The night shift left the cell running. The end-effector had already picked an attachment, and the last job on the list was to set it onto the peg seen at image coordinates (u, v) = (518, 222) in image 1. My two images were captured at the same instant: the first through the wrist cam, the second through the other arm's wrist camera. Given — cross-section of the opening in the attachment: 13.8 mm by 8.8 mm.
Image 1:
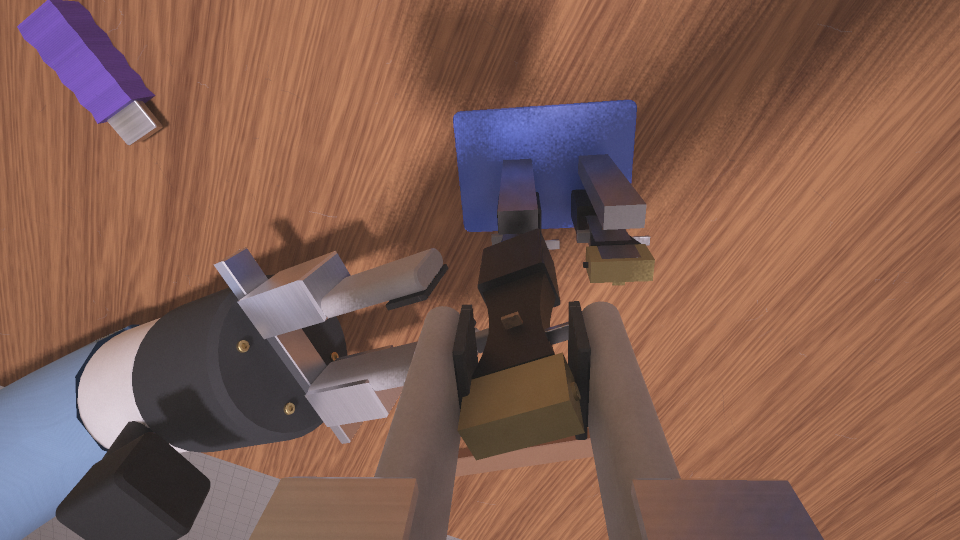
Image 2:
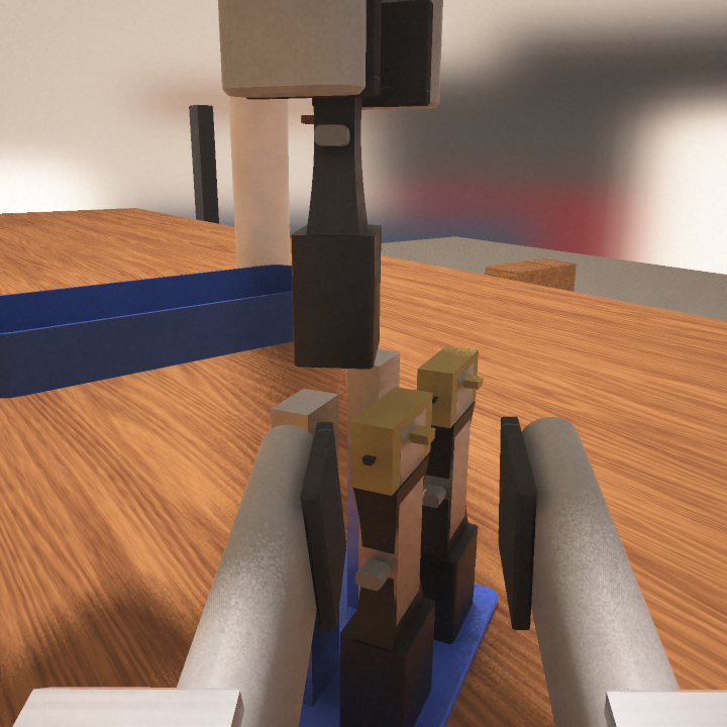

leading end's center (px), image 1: [518, 257]
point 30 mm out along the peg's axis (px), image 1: [518, 262]
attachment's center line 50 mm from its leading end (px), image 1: [519, 355]
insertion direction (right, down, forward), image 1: [0.06, -0.46, 0.89]
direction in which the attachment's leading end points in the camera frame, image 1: [0.06, -0.46, 0.89]
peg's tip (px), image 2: [305, 401]
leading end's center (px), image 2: [339, 353]
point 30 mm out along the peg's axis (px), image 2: [303, 253]
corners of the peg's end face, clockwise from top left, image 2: [270, 408], [303, 388], [338, 394], [307, 415]
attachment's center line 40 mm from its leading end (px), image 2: [338, 136]
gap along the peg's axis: 11.2 mm
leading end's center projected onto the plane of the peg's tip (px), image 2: [339, 407]
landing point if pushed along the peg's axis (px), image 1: [518, 243]

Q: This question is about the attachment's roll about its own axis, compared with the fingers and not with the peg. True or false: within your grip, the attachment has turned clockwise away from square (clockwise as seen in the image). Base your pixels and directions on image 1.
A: False

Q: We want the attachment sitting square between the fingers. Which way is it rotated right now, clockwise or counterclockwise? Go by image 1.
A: Right now it's rotated counterclockwise, by 20°.

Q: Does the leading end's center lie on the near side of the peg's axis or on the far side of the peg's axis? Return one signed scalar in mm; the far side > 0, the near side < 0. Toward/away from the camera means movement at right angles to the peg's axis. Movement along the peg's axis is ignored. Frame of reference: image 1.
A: 7.7

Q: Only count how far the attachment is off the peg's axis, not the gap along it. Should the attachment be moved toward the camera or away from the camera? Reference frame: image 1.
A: toward the camera

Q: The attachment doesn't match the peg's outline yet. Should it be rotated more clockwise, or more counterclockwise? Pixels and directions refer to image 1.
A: It should be rotated more clockwise.
